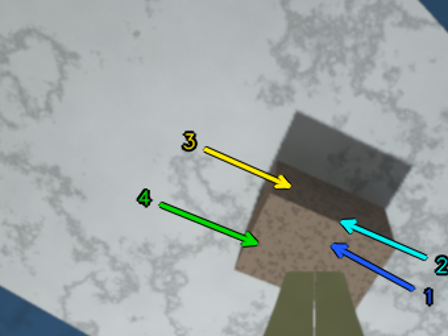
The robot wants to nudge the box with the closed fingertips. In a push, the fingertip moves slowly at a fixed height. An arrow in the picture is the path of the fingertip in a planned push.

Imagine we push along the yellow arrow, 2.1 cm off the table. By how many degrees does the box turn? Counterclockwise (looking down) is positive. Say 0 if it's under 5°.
-15

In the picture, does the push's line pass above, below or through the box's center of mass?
Above it

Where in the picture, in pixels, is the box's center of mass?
(314, 237)

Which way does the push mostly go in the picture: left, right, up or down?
right
